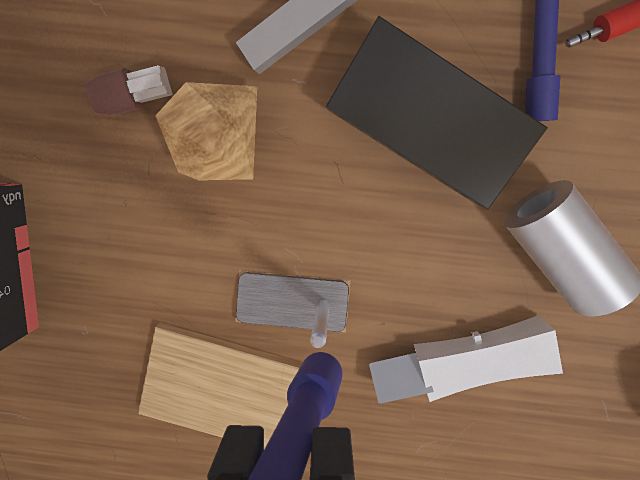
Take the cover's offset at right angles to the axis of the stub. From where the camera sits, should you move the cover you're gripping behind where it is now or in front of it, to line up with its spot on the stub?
In front

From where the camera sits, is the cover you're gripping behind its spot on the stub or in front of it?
Behind

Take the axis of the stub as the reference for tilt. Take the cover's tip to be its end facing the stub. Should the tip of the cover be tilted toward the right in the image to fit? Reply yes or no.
no

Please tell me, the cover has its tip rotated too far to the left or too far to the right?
Too far to the right.

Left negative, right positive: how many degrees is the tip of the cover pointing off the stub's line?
7°

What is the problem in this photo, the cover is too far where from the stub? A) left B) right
B
